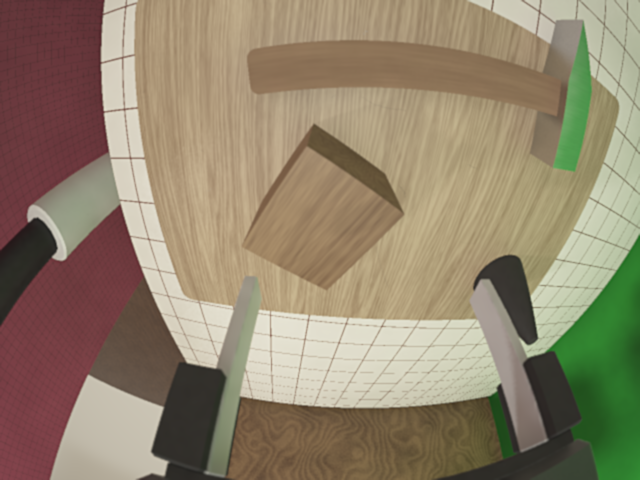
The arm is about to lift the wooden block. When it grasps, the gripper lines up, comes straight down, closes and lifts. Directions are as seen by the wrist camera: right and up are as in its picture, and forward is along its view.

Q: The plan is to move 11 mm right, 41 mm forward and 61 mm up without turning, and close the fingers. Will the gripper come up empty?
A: Yes.

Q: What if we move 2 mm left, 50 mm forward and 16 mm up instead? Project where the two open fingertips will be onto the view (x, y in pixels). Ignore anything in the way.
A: [273, 250] and [433, 254]

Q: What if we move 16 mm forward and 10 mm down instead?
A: [267, 300] and [458, 302]
